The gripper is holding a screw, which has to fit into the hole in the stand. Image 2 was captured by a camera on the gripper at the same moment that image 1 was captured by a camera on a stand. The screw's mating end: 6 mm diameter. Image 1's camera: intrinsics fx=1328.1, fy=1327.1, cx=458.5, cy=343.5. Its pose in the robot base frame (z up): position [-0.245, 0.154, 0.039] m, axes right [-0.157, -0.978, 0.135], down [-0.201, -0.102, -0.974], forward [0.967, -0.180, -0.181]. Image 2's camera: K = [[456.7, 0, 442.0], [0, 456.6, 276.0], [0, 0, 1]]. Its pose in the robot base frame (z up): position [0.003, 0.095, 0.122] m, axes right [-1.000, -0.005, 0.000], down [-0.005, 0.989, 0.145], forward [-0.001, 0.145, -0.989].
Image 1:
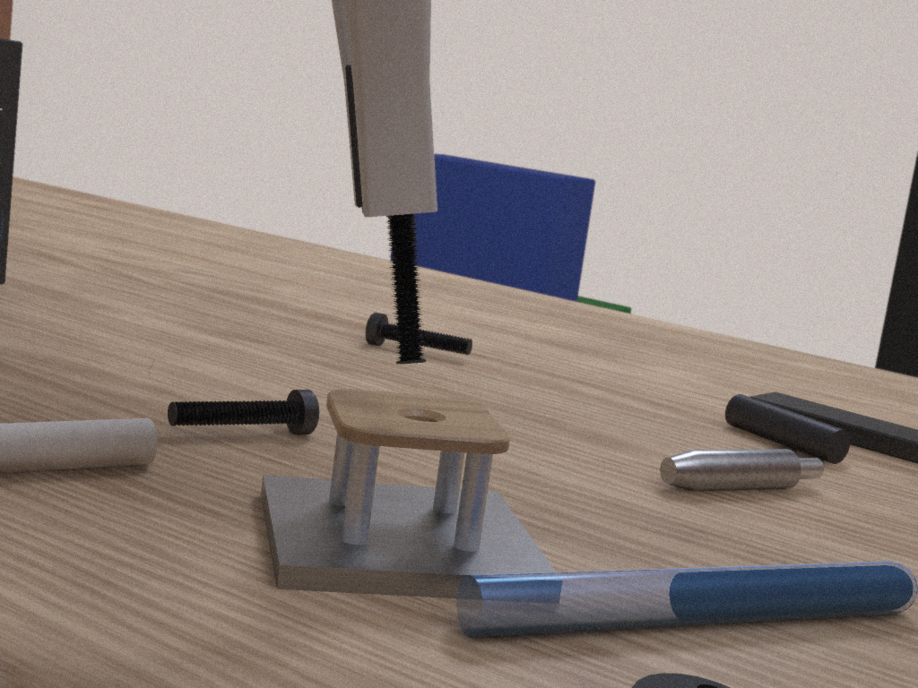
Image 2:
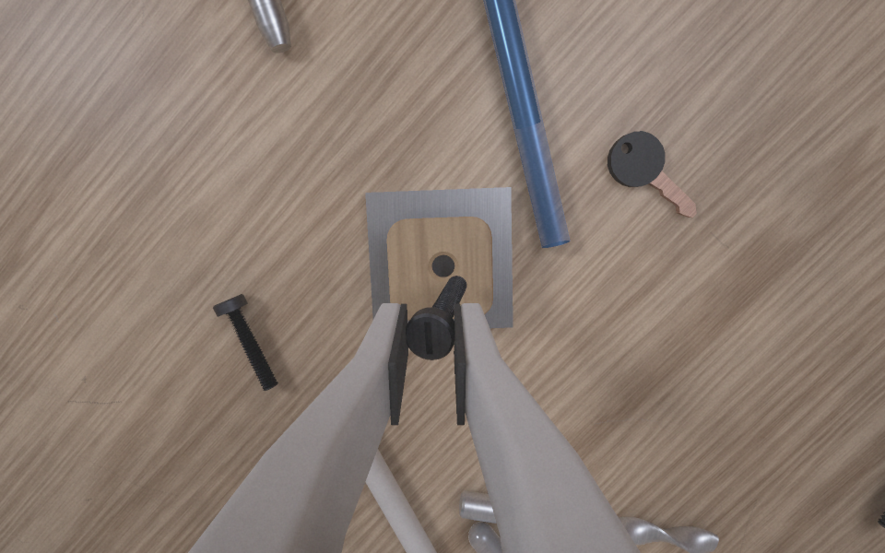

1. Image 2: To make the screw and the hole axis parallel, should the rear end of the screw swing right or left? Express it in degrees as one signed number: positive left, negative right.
-12
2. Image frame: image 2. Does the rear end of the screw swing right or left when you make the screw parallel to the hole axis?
Right
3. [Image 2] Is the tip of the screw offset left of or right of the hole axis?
Right
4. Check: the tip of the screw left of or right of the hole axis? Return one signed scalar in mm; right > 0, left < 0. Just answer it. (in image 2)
4.1
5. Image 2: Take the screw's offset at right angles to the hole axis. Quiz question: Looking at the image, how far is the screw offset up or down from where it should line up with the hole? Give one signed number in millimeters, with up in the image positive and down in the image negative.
-4.0 mm
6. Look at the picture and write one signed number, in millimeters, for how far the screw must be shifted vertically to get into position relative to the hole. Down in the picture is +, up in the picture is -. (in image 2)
-4.0 mm
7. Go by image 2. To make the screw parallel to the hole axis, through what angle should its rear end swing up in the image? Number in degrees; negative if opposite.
10
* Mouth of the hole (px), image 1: (421, 414)
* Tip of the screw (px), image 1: (411, 363)
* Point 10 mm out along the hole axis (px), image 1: (428, 364)
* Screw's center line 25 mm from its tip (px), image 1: (402, 231)
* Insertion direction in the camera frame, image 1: [-0.13, 0.97, 0.18]
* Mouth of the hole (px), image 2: (443, 266)
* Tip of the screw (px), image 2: (457, 284)
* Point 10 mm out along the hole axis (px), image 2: (443, 271)
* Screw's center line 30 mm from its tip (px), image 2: (435, 326)
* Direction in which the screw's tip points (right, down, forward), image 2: [0.20, -0.31, 0.93]
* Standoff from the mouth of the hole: 10.8 mm
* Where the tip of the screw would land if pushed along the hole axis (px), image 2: (456, 279)
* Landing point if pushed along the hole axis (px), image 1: (403, 418)
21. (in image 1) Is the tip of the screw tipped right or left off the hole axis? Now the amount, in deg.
Right, 11 degrees
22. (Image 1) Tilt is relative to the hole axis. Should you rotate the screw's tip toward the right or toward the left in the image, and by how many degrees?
Toward the left, 11°
